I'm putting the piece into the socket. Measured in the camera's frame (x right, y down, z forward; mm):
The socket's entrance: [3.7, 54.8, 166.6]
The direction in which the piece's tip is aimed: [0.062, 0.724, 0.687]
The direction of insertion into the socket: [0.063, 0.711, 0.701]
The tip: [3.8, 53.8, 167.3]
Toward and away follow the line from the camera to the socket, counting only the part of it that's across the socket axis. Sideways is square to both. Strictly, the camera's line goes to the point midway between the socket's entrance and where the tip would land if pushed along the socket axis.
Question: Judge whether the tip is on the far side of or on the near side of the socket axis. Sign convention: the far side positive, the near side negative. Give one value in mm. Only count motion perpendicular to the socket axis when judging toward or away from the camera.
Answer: +1

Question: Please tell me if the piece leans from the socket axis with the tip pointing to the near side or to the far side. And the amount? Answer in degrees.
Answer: 1.1 degrees to the near side

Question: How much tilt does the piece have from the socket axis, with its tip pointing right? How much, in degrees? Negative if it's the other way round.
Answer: -0.2
